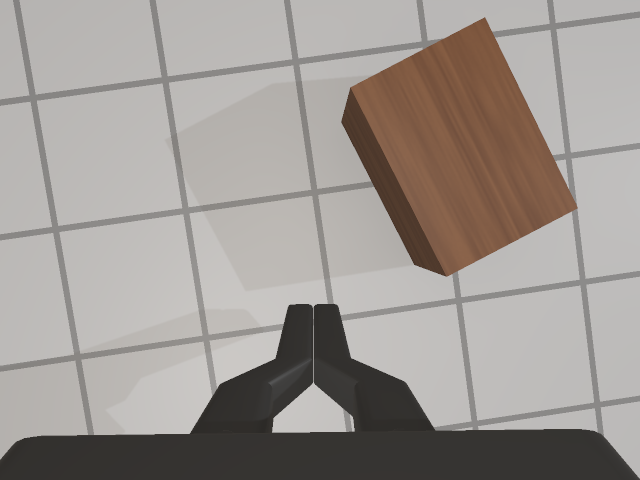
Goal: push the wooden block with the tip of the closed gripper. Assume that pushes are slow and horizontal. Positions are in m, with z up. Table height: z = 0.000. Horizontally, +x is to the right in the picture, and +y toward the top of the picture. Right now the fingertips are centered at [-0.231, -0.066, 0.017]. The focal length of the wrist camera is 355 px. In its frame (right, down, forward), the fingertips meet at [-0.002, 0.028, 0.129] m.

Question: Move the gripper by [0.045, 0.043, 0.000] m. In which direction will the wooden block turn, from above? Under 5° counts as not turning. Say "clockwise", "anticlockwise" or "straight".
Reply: anticlockwise

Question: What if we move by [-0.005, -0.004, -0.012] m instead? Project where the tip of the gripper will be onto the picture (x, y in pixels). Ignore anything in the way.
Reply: [301, 320]

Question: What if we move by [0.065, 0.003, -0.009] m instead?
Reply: [478, 302]

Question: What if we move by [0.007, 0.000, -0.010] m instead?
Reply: [329, 309]
